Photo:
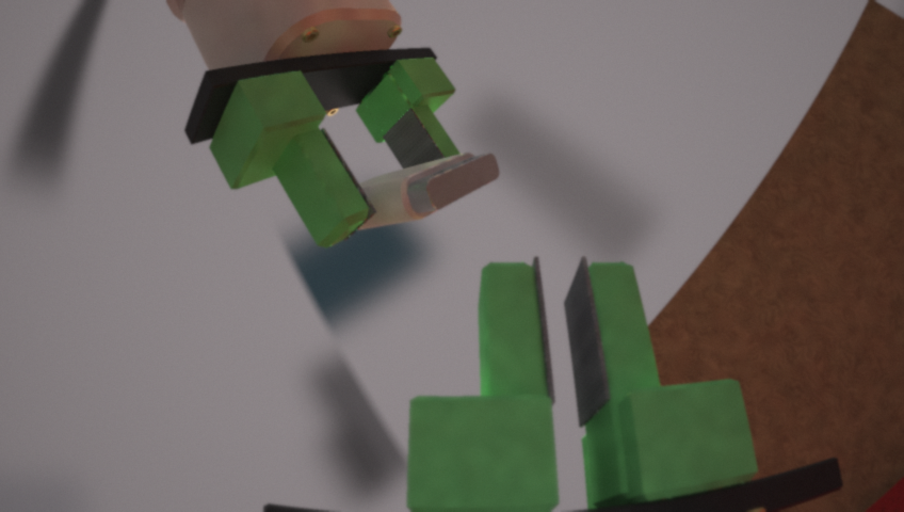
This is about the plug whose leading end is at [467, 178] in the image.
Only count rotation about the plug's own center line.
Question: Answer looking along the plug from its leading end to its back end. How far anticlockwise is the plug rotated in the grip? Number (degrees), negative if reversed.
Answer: +1
